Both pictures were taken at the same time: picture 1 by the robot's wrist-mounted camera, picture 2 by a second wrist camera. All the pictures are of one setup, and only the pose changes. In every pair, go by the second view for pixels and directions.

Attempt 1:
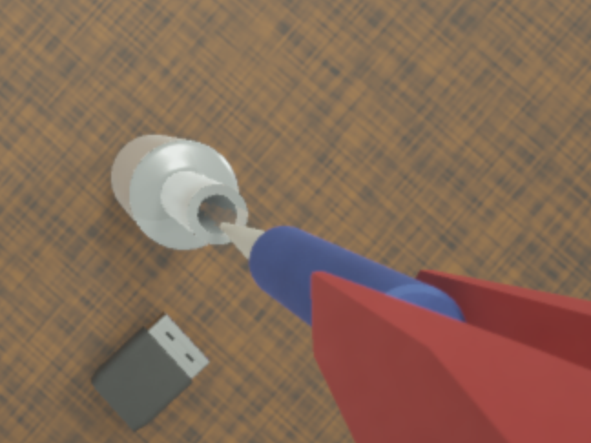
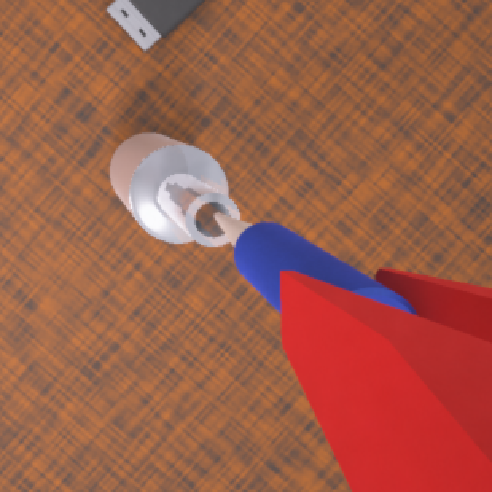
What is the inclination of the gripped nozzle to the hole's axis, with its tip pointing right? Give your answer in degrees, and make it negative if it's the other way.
2
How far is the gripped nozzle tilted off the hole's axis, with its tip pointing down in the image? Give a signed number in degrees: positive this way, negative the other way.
0

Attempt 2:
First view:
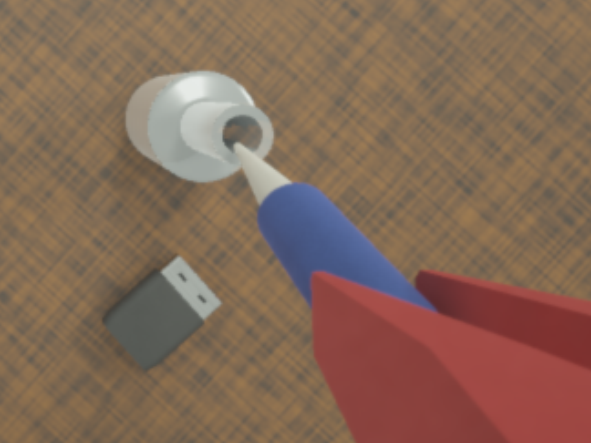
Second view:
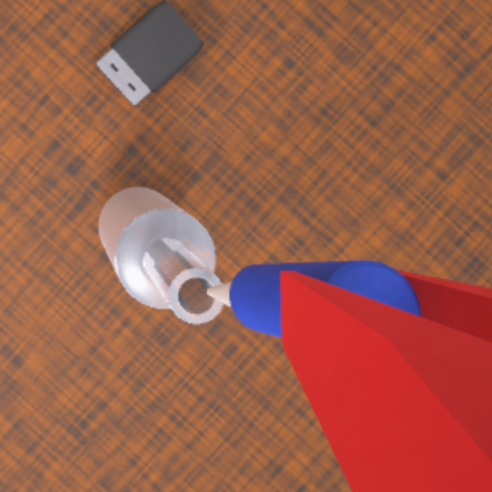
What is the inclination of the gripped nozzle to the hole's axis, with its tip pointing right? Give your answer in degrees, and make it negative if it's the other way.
0
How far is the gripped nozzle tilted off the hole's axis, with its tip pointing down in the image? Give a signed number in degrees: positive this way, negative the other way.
15

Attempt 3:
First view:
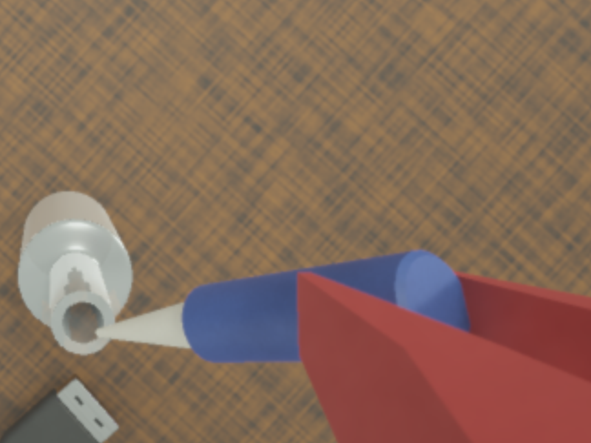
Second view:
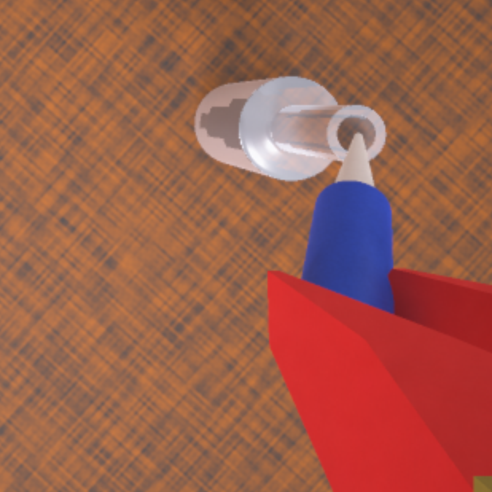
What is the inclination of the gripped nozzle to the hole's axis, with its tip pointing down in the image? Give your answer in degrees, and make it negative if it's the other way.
-22
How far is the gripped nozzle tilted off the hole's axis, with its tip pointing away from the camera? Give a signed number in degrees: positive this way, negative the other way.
27

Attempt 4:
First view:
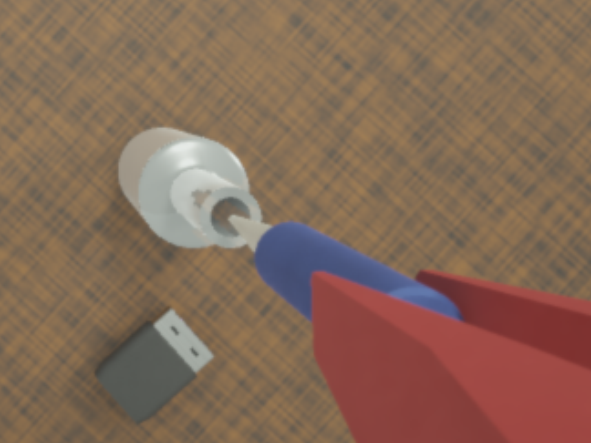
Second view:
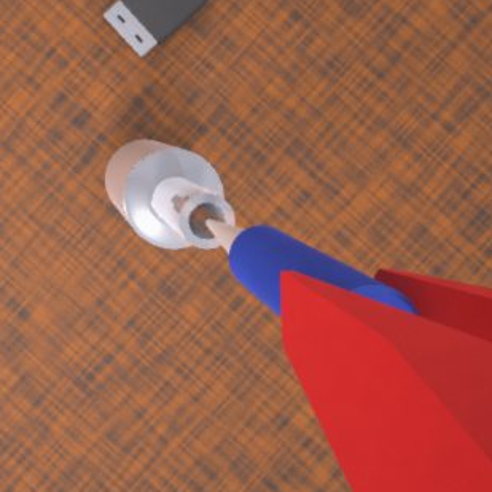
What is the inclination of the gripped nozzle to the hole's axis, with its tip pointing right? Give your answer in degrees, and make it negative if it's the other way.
0
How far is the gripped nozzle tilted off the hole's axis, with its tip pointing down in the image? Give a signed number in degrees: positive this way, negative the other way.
0
